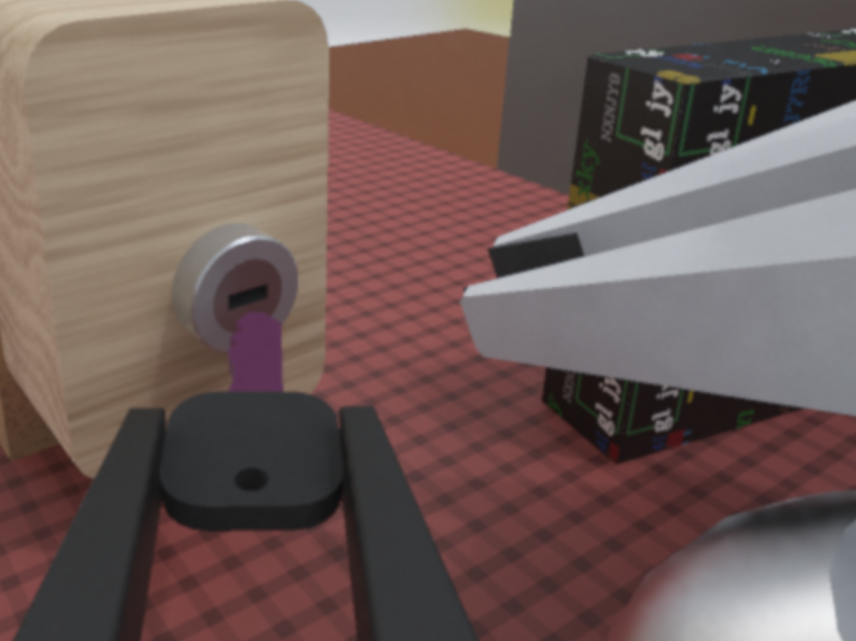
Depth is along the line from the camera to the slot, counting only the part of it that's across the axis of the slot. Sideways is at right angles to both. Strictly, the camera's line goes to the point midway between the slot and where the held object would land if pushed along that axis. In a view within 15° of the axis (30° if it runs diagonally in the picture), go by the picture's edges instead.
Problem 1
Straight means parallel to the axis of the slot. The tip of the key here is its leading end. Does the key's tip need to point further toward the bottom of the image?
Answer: Yes
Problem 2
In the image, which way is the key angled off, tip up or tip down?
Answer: Tip up
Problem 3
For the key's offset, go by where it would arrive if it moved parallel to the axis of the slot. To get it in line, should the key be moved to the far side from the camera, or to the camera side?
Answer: To the far side from the camera, 5.4 mm.
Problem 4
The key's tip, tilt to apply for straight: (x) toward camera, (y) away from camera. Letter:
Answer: x
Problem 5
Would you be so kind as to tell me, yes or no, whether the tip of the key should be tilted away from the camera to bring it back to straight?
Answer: No
